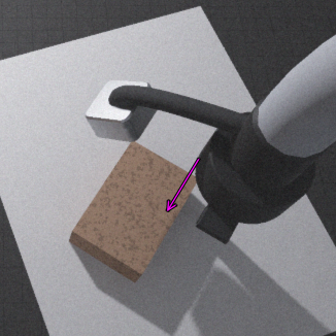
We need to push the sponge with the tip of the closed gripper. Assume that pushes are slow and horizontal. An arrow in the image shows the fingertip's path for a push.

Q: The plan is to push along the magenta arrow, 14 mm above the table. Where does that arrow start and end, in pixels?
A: From (198, 158) to (167, 210)

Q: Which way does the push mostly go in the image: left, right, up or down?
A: down

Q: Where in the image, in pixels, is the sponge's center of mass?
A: (133, 210)

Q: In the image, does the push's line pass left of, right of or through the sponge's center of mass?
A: Right of it

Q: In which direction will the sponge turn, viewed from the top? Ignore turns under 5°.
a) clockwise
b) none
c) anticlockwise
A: a
